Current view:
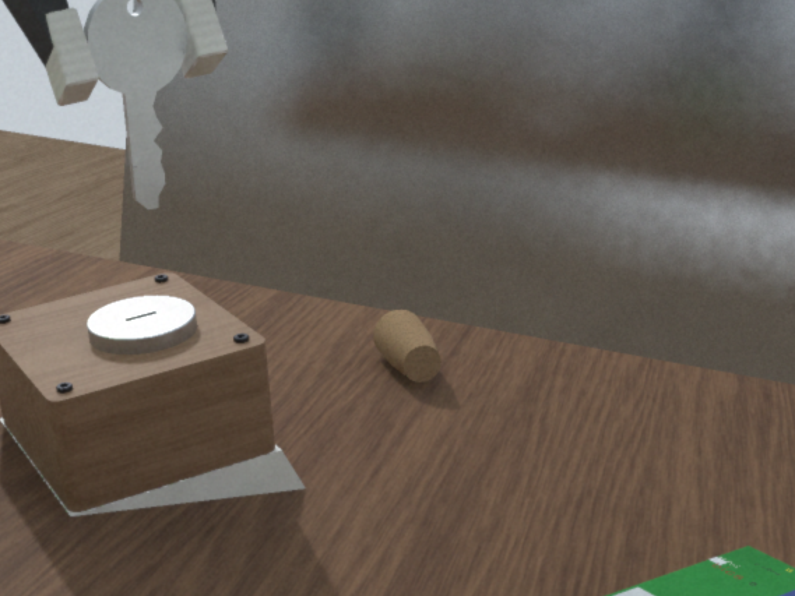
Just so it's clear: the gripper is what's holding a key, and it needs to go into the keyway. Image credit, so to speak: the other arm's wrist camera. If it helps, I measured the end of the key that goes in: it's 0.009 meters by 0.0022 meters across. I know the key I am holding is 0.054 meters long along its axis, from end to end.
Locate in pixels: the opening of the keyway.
(141, 316)

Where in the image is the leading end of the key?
(152, 207)

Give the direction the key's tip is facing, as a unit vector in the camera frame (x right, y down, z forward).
[0.07, 0.88, 0.47]

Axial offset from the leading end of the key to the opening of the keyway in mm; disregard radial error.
29 mm

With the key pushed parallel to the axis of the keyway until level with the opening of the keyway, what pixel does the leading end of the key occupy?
(166, 315)

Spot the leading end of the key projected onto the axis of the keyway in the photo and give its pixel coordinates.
(125, 209)

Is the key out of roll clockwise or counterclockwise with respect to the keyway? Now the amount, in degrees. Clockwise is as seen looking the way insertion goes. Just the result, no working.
0°

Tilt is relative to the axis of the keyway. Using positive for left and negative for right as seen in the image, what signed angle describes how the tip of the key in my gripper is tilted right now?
2°

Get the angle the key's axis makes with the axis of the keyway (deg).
2°
